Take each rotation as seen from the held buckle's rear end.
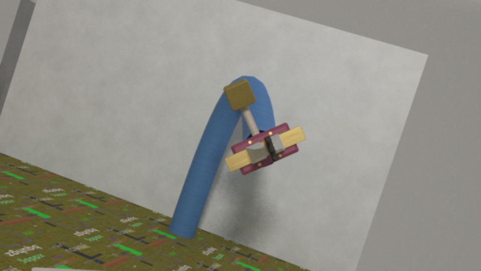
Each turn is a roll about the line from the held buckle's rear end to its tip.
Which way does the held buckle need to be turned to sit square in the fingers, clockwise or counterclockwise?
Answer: Clockwise

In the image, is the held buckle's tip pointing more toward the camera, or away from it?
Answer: Toward

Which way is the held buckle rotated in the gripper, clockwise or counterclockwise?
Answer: Counterclockwise
